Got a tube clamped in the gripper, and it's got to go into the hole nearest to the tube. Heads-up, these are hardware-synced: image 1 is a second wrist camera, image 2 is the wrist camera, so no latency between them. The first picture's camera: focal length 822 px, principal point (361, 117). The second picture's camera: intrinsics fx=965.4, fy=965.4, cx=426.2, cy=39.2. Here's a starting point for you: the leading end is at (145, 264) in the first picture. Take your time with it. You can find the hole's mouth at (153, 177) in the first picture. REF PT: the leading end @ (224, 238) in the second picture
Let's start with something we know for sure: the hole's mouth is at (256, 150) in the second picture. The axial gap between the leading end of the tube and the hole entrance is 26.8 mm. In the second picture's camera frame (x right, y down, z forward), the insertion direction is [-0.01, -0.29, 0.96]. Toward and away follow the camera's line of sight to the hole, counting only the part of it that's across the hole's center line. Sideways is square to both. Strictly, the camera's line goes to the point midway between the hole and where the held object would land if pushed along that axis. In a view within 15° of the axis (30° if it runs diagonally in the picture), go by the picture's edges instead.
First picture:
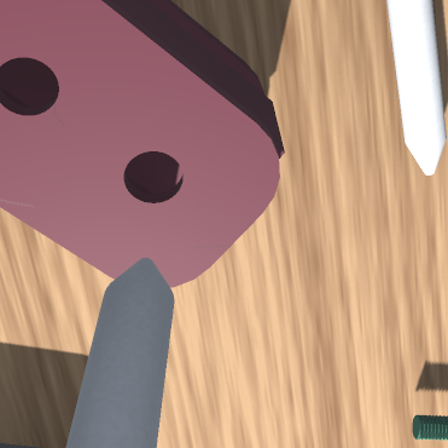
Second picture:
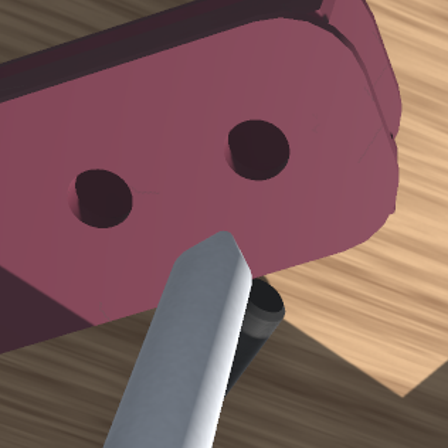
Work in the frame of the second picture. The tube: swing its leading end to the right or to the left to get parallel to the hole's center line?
Right
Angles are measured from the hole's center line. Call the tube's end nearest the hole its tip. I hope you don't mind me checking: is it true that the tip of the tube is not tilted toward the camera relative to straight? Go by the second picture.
No
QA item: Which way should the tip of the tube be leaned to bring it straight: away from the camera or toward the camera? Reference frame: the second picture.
The tip should be leaned 3.6° away from the camera.
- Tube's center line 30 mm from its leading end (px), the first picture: (115, 427)
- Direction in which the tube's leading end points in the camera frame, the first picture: [-0.13, -0.42, 0.90]
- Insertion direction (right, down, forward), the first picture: [-0.19, -0.38, 0.91]
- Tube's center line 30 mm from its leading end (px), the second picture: (168, 416)
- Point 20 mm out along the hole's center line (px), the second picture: (232, 212)
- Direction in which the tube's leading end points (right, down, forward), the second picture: [-0.02, -0.36, 0.93]
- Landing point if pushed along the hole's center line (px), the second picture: (258, 151)
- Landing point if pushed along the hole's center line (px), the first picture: (153, 179)
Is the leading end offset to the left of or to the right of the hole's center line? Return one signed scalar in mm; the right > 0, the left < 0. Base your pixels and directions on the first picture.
0
